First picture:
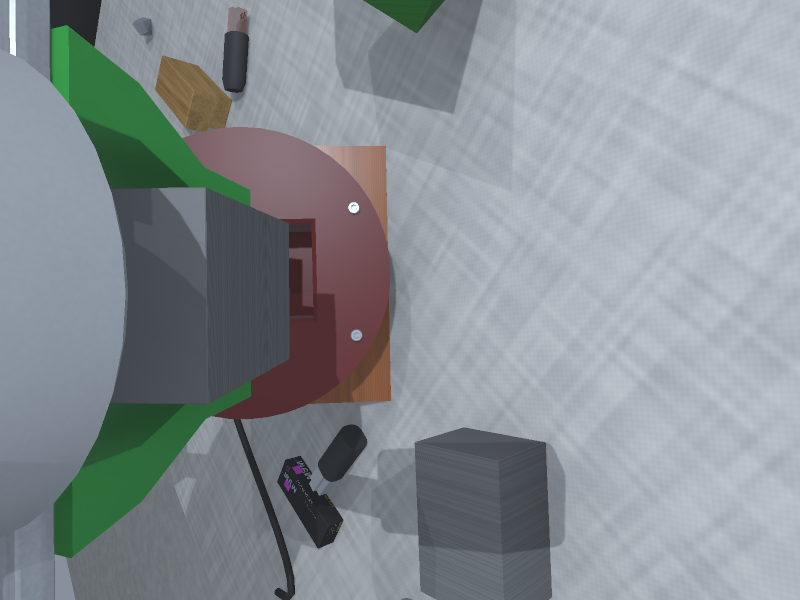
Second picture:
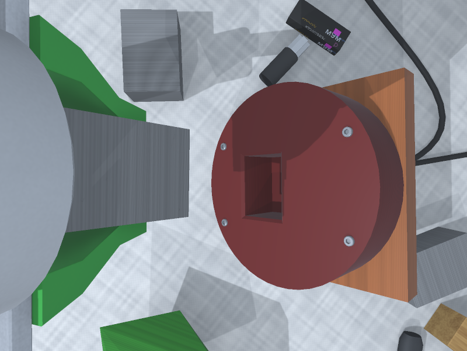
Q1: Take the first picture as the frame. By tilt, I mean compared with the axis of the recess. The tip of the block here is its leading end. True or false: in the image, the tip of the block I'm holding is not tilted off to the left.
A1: True
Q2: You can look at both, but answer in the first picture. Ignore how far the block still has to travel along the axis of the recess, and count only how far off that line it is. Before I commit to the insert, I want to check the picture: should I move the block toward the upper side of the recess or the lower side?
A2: Move it toward the upper side in the picture.
